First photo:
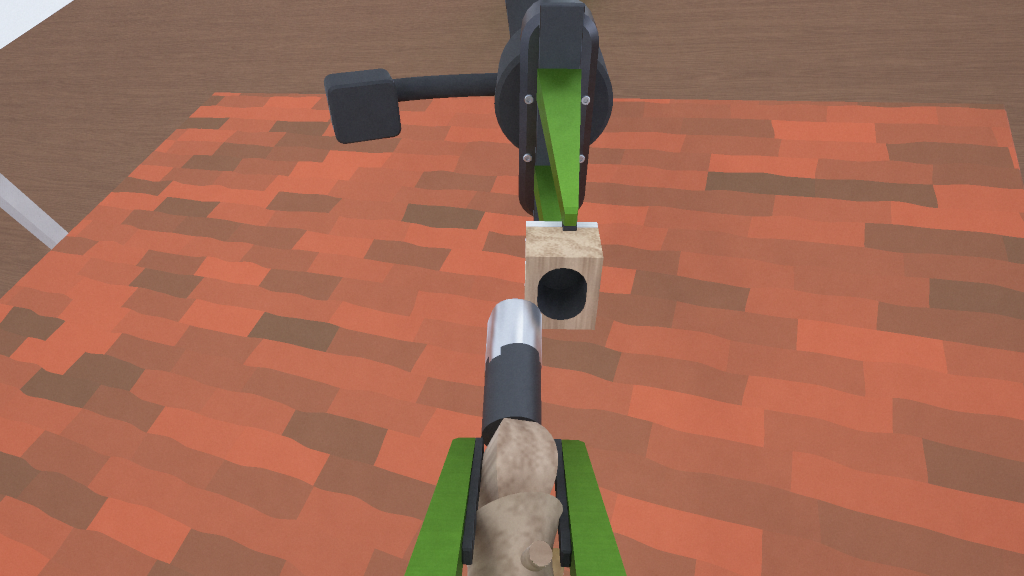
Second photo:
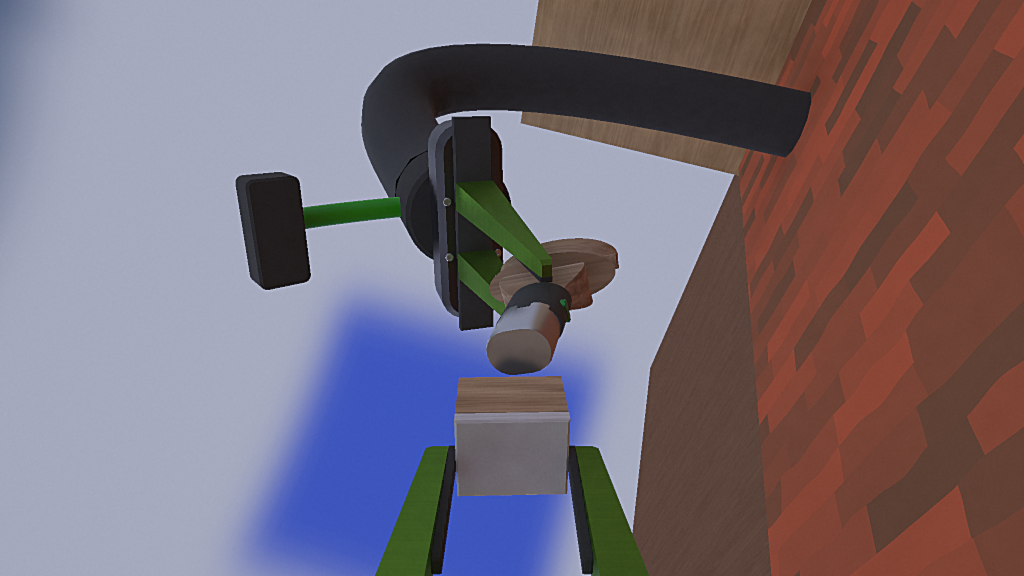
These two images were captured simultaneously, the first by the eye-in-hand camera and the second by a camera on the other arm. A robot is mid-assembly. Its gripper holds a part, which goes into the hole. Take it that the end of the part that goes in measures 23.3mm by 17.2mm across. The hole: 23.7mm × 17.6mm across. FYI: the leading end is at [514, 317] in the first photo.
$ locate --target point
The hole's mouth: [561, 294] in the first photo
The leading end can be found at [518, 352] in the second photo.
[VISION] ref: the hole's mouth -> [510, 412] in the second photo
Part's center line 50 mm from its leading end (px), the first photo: [510, 455]
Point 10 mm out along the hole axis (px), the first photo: [563, 312]
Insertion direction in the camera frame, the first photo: [0.02, -0.61, 0.79]
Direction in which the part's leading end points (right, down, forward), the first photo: [0.02, -0.78, 0.63]
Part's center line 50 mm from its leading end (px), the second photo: [543, 297]
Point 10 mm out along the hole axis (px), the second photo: [509, 395]
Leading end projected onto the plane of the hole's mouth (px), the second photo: [519, 366]
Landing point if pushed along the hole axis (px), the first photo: [514, 300]
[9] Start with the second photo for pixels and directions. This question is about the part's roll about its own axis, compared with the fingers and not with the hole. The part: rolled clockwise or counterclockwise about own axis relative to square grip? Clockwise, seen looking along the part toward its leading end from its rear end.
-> Clockwise
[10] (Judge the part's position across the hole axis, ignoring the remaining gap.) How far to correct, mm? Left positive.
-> 4 mm
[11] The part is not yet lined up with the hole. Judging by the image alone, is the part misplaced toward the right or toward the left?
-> Toward the right
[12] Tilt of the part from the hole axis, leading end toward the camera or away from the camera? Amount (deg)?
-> Toward, 1°
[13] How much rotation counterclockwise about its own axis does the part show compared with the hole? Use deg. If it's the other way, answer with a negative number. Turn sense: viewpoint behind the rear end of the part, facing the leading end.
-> -15
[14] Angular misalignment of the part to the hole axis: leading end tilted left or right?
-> Left
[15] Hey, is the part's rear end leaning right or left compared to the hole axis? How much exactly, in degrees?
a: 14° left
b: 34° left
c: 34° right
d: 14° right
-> d
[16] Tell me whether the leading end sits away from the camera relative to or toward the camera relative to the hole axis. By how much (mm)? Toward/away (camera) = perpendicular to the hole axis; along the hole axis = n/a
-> Toward, 17 mm
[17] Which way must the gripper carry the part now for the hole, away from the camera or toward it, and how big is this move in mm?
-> Away from the camera, 17 mm.
